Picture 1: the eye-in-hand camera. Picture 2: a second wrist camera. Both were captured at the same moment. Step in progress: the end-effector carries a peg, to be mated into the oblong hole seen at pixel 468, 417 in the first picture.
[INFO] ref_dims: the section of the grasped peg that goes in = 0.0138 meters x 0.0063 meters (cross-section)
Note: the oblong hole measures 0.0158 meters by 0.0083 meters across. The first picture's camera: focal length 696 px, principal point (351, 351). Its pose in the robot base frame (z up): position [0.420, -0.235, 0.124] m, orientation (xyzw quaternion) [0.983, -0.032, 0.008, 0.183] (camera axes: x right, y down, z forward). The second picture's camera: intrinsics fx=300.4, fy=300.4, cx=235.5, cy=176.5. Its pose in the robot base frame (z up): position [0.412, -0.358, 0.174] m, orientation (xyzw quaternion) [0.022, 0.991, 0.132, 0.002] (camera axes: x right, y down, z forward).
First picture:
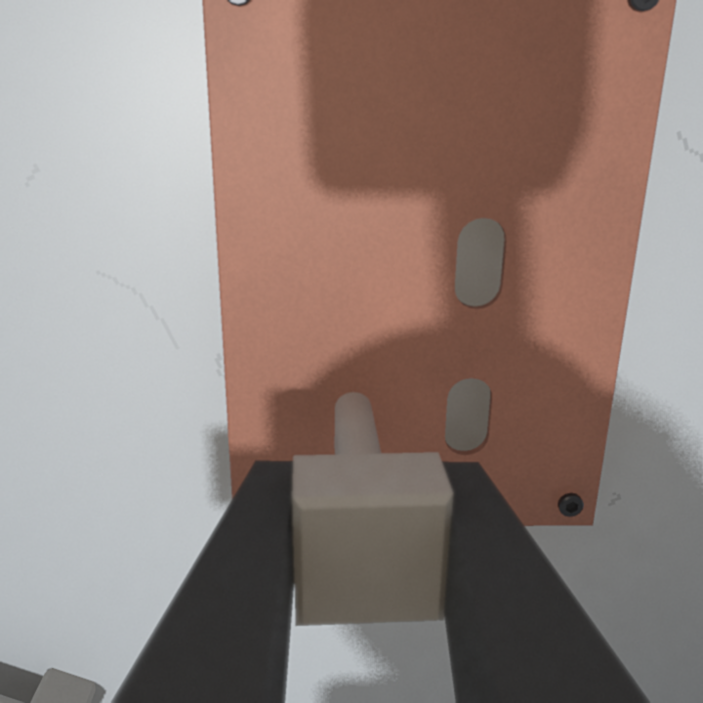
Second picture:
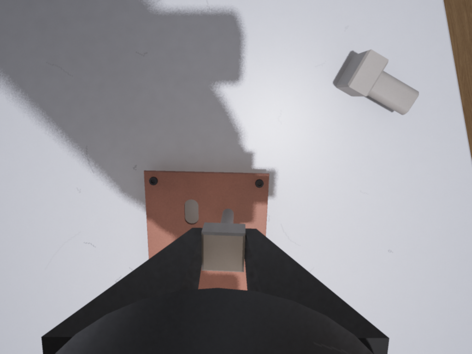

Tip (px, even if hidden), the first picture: (352, 427)
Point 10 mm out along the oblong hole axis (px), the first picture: (479, 443)
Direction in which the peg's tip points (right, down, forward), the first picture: [-0.06, -0.36, 0.93]
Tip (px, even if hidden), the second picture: (228, 219)
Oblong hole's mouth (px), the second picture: (191, 212)
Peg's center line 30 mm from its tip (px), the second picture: (224, 245)
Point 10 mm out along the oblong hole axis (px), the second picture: (188, 218)
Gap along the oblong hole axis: 7 mm
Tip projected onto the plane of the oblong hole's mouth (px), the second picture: (228, 215)
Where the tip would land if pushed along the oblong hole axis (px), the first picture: (351, 410)
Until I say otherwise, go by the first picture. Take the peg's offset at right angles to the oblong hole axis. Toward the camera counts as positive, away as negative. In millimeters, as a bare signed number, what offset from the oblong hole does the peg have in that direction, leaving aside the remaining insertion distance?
7
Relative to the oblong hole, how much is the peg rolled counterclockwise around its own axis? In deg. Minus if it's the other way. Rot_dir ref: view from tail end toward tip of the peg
0
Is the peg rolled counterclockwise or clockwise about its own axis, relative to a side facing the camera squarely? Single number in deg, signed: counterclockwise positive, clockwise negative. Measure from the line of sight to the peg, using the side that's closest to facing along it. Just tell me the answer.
-8
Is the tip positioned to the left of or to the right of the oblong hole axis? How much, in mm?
Left, 21 mm
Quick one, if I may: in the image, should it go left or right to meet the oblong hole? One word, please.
right
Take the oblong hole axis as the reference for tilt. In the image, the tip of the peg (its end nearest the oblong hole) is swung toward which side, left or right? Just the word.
left
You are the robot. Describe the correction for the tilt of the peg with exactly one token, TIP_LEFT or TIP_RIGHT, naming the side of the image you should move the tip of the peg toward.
TIP_RIGHT
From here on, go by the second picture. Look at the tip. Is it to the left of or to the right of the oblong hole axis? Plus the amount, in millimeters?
Right, 21 mm
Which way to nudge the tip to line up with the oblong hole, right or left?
Left
